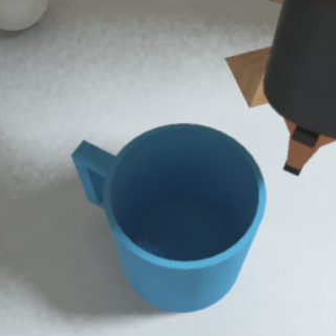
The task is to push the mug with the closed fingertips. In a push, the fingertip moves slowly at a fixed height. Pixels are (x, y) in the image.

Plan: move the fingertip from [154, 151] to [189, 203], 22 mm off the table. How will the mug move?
It slides, and turns clockwise by about 20° (seen from above).
